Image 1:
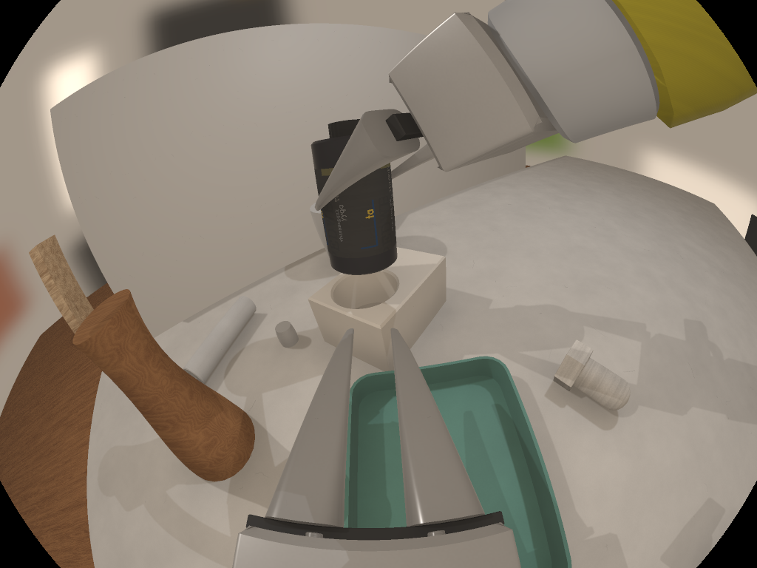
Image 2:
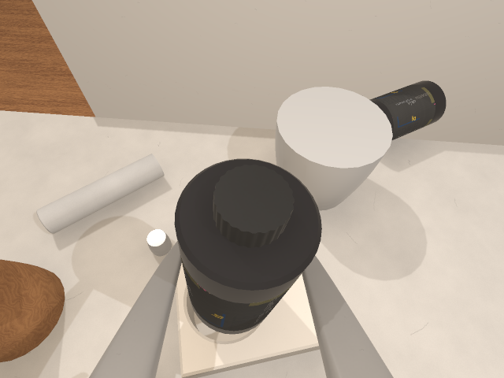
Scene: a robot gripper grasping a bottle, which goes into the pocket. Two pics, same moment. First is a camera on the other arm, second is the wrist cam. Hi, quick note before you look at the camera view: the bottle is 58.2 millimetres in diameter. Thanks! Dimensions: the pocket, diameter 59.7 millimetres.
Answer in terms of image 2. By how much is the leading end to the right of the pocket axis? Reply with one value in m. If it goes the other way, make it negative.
0.006

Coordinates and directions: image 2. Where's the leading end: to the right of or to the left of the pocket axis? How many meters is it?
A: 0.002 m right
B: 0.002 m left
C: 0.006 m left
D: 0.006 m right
D

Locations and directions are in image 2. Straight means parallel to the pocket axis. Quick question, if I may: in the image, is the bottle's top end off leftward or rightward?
It is off 5° rightward.

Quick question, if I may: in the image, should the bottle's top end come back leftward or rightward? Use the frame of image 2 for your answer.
It should come back 5° leftward.
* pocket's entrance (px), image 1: (364, 286)
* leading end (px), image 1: (364, 260)
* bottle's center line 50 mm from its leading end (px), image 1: (357, 204)
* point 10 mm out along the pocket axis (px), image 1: (362, 277)
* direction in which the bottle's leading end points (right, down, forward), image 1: [0.09, 0.86, 0.50]
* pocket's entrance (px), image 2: (226, 296)
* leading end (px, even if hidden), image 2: (232, 287)
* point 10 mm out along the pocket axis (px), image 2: (225, 293)
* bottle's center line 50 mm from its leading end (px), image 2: (238, 261)
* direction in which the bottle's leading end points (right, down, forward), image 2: [-0.11, 0.56, 0.82]
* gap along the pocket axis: 0.025 m
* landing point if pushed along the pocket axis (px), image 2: (233, 296)
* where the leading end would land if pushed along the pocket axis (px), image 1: (369, 283)

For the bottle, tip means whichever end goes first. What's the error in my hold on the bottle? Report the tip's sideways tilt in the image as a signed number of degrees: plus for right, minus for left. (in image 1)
-4°

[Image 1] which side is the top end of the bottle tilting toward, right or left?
right
